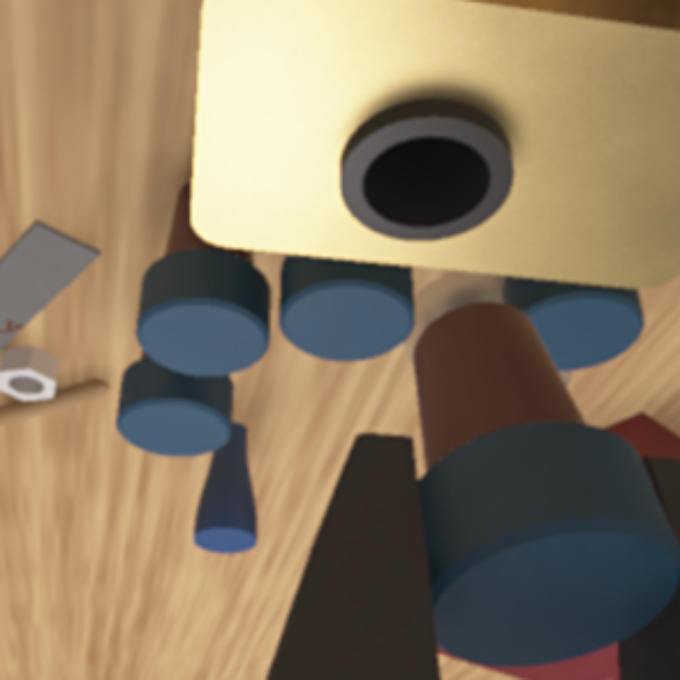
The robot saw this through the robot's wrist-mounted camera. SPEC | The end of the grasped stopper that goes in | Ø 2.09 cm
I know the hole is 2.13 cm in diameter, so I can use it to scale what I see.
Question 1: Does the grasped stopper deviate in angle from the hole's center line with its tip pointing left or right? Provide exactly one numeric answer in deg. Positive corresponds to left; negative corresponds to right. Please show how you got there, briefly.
Tip at (474, 349)
30 mm back along its center line: (528, 525)
If it were straight, that would be at (492, 552)
The difference has a component of 36.6 px right
At about 8.48 px/mm, that's 36.6 / 8.48 = 4.3 mm
Its rear end leans asin(4.3 / 30) = 8° that way, so its tip points left
So: 8
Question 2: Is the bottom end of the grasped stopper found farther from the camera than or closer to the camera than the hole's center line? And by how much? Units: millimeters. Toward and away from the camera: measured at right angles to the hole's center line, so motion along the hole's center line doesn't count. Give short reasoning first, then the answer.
Tip at (474, 349), hole at (426, 184)
Gap along the axis ≈ 39.0 mm
Pushed straight in, it lands at (455, 144)
Its miss has a component of 36.0 px closer to the camera
Scale that way ≈ 4.49 px/mm
Offset = 36.0 / 4.49 = 8.0 mm
So: closer, 8.0 mm
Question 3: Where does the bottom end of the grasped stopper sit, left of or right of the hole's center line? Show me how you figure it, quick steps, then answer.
Tip at (474, 349), hole at (426, 184)
Gap along the axis ≈ 39.0 mm
Pushed straight in, it lands at (455, 144)
Its miss has a component of 32.6 px right
Scale that way ≈ 6.25 px/mm
Offset = 32.6 / 6.25 = 5.2 mm
So: right
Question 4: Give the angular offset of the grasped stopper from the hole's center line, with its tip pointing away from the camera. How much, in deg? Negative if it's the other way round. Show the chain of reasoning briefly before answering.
If it were straight, the grasped stopper would be seen about 56° from end-on
It's seen about 46° from end-on
Its rear end leans 56 - 46 = 10° closer to the camera, so its tip points farther from the camera
So: 10
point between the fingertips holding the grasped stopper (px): (517, 461)
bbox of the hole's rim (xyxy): [361, 135, 490, 227]
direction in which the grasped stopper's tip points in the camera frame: [-0.12, -0.74, 0.67]
